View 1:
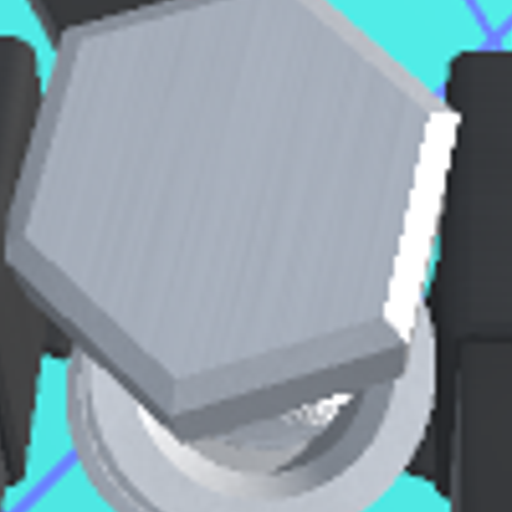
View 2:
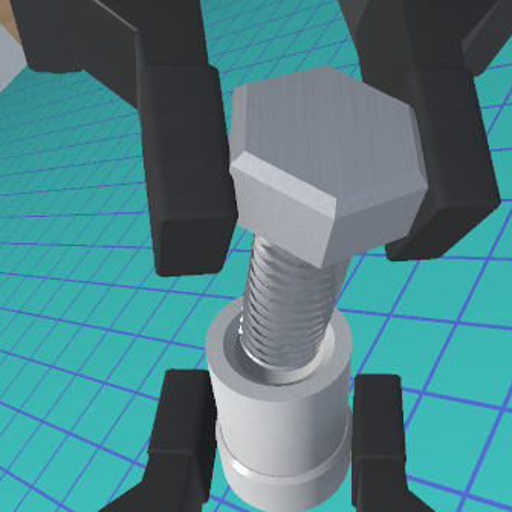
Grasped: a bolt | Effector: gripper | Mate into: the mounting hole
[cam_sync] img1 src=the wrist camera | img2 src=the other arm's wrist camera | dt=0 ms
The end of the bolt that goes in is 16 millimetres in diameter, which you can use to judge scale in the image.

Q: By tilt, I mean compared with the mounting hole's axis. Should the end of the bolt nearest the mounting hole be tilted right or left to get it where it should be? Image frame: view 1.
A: left
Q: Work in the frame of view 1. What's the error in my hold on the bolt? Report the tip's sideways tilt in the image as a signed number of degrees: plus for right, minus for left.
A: 7.9°
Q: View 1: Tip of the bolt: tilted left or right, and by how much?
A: Right by 7.9°
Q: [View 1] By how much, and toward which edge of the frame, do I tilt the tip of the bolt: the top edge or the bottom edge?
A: 8.5° toward the top edge
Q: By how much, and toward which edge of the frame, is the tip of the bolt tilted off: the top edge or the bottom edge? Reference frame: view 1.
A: 8.5° toward the bottom edge
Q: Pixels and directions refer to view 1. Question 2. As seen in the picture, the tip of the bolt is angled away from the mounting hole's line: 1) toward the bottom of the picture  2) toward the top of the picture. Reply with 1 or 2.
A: 1
